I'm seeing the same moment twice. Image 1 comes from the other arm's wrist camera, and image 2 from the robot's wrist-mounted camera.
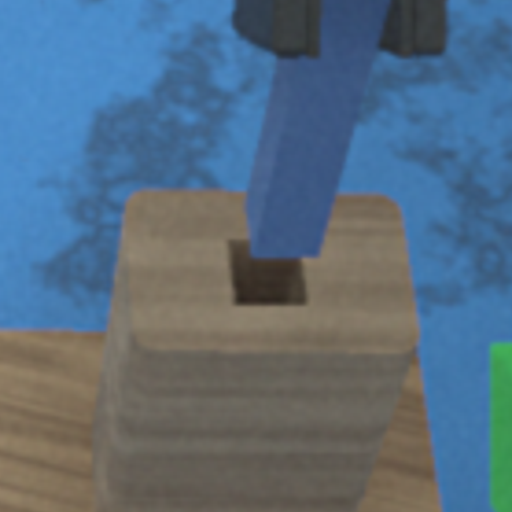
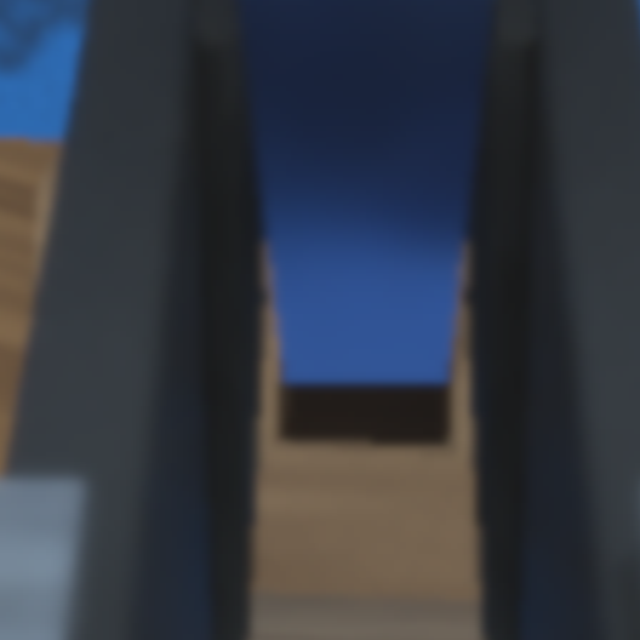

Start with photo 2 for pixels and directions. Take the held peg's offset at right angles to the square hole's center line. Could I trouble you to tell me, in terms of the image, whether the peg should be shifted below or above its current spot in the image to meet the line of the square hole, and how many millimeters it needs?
Below, 1 mm

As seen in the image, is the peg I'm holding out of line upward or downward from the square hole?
upward

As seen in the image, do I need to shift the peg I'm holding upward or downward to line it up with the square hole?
downward
